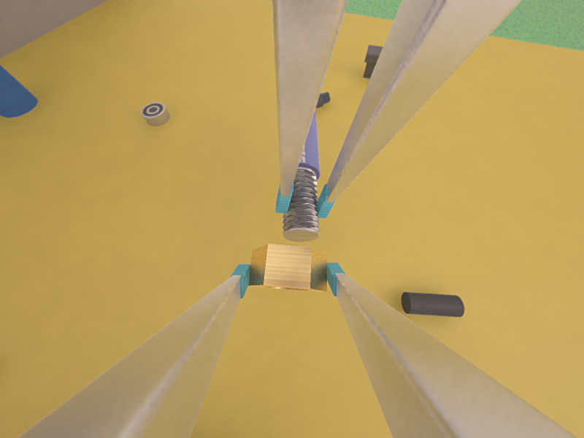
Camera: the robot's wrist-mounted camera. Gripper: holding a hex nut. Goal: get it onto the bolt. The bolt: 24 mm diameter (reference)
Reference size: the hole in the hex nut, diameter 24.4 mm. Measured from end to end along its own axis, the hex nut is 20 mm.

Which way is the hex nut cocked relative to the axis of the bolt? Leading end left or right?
right

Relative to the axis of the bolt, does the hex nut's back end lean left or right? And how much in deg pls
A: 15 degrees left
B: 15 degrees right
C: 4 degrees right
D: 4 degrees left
D

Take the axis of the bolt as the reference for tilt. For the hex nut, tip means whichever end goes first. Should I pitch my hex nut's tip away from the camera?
Yes.

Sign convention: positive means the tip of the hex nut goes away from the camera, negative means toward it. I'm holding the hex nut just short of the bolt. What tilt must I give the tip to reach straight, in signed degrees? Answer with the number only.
4

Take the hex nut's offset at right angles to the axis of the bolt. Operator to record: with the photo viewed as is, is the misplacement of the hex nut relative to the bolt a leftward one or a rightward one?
Leftward

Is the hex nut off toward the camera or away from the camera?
toward the camera

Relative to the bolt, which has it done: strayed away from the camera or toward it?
toward

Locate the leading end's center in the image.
(289, 252)

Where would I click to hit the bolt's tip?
(301, 236)

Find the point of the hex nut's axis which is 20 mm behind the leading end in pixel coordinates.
(287, 287)

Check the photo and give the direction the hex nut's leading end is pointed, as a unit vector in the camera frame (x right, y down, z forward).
[0.07, -0.93, 0.35]

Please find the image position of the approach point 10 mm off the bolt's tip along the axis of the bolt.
(301, 251)

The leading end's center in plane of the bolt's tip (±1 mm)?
no

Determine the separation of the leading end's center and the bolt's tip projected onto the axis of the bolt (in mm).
11.6 mm

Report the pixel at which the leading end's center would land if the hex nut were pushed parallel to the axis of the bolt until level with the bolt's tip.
(289, 233)

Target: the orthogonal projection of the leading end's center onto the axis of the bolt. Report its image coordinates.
(301, 254)

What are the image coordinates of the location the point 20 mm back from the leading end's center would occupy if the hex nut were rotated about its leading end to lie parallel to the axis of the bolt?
(289, 287)

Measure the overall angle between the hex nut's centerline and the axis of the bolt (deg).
6 degrees
